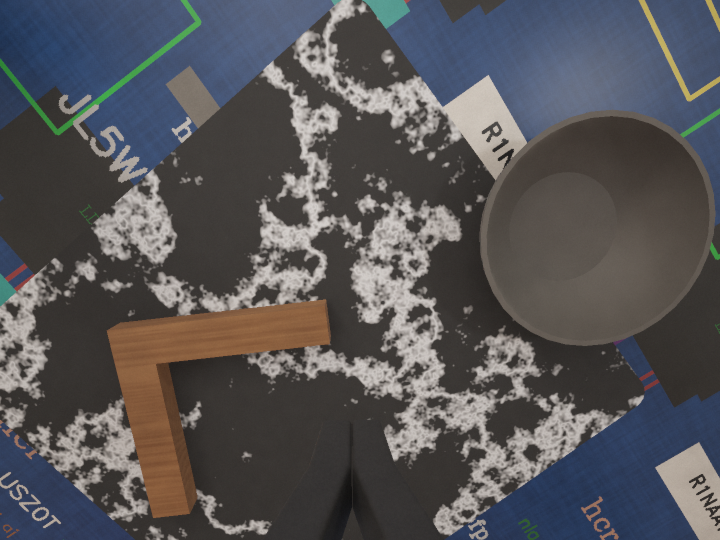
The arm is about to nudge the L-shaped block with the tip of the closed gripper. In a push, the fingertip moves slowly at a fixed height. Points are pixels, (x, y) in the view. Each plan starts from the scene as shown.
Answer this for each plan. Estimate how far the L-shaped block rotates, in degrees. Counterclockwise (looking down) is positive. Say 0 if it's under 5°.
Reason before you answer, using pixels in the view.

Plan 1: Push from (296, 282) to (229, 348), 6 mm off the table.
Center of mass: (193, 381)
Looking along the push, its line passes 1 mm left of the center of mass.
The fingertip meets that side 52° from head-on, so it slides along it, and the force ends up left of the center of mass.
That turns it clockwise.
Answer: -10

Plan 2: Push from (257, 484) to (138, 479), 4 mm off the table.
Center of mass: (193, 381)
Looking along the push, its line passes 76 mm left of the center of mass.
Pushing on the left turns it clockwise.
Answer: -24
